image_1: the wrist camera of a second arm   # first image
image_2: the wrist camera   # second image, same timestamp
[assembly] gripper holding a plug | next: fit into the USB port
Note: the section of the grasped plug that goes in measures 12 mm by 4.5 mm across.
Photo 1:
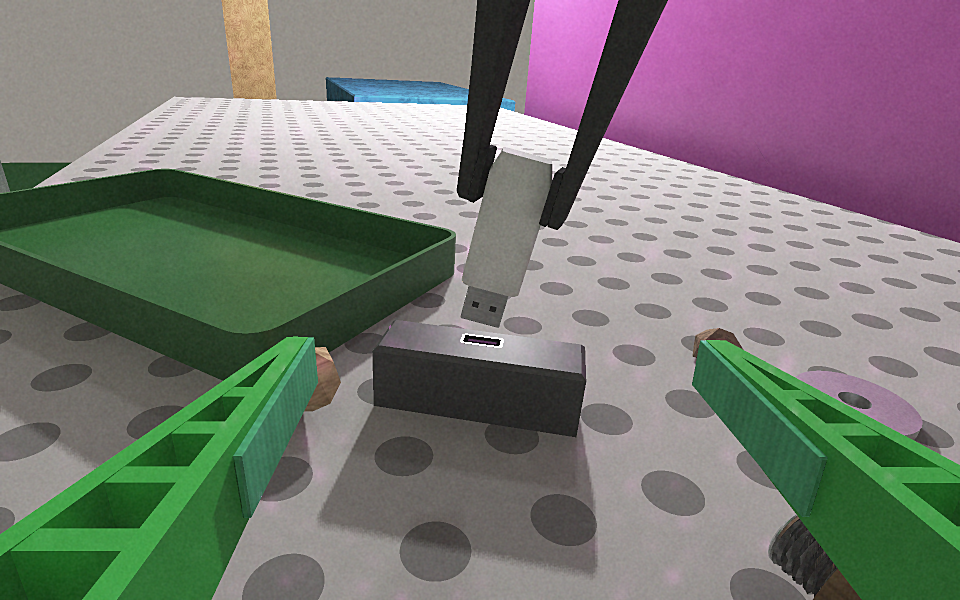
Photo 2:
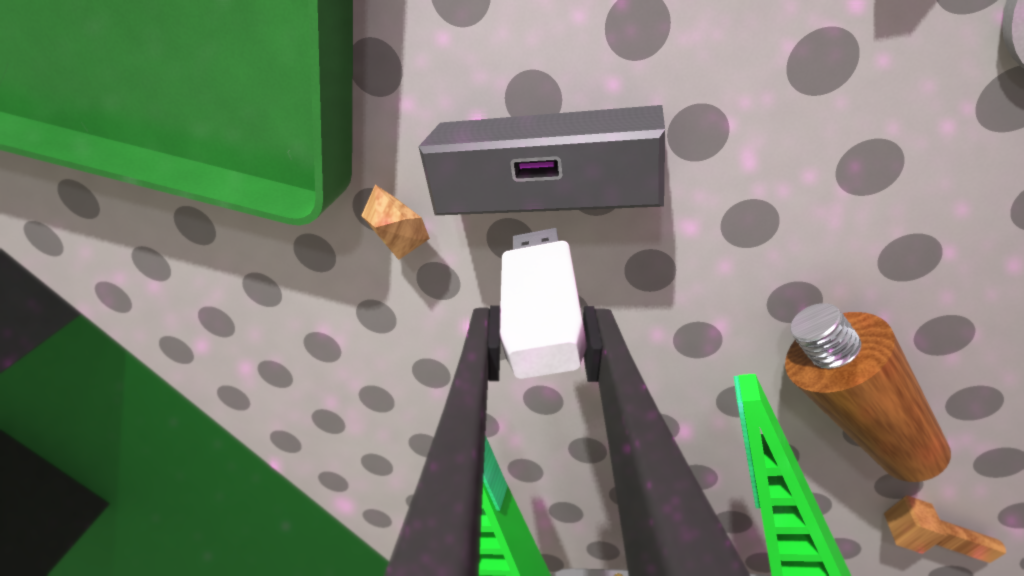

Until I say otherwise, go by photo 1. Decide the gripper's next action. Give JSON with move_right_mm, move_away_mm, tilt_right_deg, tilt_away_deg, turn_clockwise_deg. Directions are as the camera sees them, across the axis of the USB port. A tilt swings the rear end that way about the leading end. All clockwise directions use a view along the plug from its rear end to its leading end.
{"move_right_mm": 1.1, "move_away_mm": 13.9, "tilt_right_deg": -11, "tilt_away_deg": 1, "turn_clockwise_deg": 4}

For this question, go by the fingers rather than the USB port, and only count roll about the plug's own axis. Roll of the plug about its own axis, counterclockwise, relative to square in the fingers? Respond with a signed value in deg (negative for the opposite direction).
+13
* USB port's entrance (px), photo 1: x=482, y=340
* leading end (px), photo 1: x=480, y=319
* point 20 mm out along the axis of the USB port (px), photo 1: x=486, y=286
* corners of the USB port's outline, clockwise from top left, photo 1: x=465, y=334, x=501, y=339, x=499, y=346, x=462, y=341
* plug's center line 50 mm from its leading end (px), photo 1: x=527, y=156
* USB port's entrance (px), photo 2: x=536, y=169
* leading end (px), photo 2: x=536, y=238
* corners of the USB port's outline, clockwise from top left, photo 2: x=513, y=162, x=557, y=159, x=559, y=176, x=515, y=178
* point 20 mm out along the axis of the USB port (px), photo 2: x=524, y=200
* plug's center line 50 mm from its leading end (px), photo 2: x=544, y=359
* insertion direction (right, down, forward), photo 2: [0.18, -0.56, 0.81]
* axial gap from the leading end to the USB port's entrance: 15 mm
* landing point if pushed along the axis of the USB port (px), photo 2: x=543, y=214
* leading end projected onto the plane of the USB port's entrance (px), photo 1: x=477, y=361

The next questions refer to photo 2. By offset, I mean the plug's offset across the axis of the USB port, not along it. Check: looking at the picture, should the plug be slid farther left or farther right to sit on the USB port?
Farther left

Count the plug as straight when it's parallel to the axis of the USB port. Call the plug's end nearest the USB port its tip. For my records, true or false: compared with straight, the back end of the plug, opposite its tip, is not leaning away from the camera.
True

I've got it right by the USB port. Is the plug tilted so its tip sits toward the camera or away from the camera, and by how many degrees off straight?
Tip away from the camera, 4°
